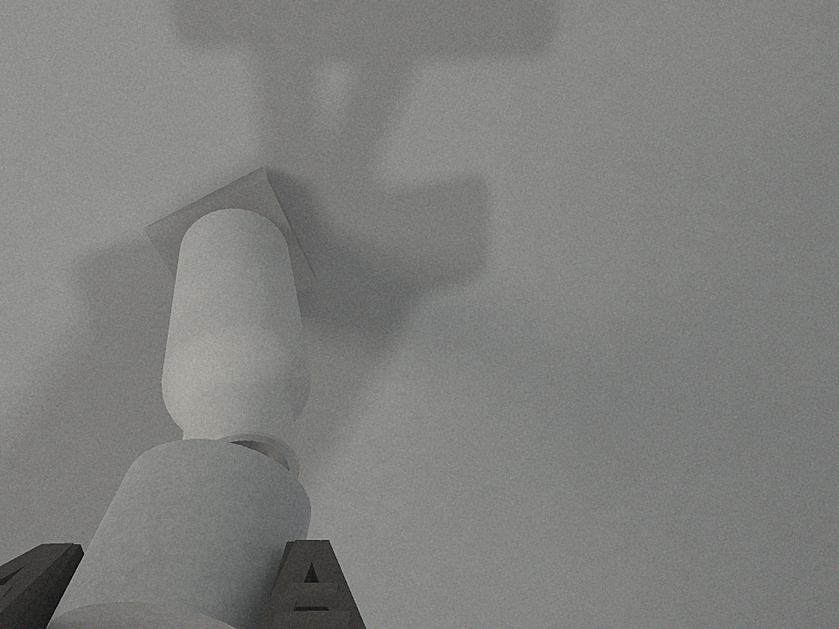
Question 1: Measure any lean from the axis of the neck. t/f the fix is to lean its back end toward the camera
true
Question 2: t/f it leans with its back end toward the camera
false
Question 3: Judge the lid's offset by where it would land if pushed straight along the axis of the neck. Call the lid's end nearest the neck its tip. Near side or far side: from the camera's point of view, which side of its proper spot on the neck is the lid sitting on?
Near side
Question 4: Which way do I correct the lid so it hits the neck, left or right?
right
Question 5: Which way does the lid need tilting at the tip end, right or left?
Left
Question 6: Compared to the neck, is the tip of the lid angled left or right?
Right.
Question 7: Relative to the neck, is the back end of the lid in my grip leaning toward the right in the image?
No
